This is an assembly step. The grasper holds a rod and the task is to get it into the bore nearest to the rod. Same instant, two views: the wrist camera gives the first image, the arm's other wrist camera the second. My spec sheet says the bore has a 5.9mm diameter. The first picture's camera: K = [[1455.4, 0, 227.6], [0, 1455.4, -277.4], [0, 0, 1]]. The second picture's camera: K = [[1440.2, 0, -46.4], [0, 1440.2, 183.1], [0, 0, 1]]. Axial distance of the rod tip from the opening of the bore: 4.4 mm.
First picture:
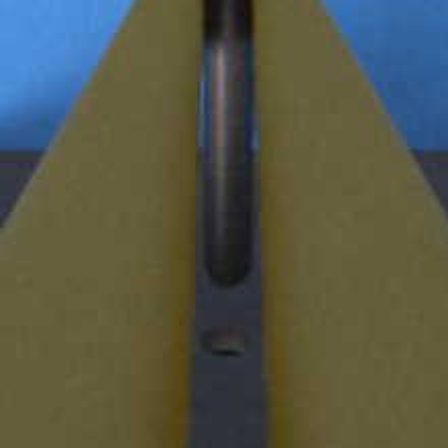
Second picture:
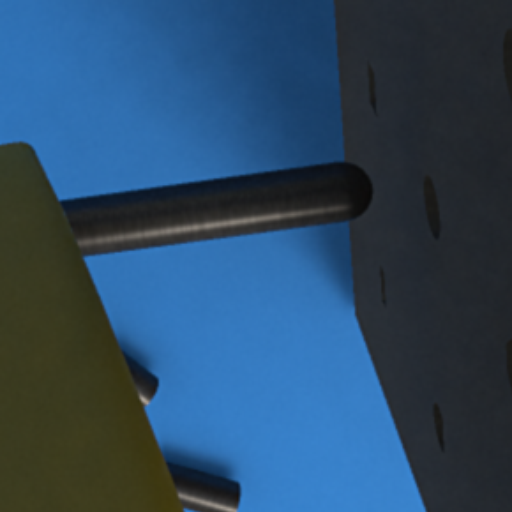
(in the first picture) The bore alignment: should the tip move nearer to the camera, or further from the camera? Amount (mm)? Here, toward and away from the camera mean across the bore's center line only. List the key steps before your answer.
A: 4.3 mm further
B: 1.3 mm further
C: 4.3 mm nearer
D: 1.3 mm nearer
The first picture: tip at [227, 283], bore at [225, 340]
The second picture: tip at [371, 187], bore at [431, 207]
Let g be the gap along the axis, d the offset away from the first picture's camera, and s the offset to the right in the first picture
s ≈ 0.3 mm
In the first picture it looks 6.1 mm out along the axis: 0.83 g + 0.55 d = 6.1
In the second picture it looks -2.5 mm across the axis (down is positive): -0.52 d - 0.85 s = -2.5
Solving: g = 4.5 mm, d = 4.3 mm
So: C
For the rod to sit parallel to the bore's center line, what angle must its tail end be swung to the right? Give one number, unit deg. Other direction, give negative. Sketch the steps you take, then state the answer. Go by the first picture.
Tip at [227, 283]
30 mm back along its center line: [228, 43]
If it were straight, that would be at [227, 43]
The difference has a component of 0.1 px to the right
At about 8.79 px/mm, that's 0.1 / 8.79 = 0.0 mm
Its tail end leans asin(0.0 / 30) = 0° that way
So: 0
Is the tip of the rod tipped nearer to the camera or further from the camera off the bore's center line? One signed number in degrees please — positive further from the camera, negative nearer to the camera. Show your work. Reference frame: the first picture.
If it were straight, the rod would be seen about 58° from end-on
It's seen about 58° from end-on
Its tail end leans 58 - 58 = 0°
So: 0
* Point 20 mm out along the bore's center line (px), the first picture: [225, 179]
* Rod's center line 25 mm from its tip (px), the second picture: [104, 224]
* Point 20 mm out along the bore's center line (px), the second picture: [208, 237]
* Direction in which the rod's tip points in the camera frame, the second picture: [0.98, -0.14, -0.13]
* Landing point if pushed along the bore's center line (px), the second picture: [419, 180]
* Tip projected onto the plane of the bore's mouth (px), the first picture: [227, 317]
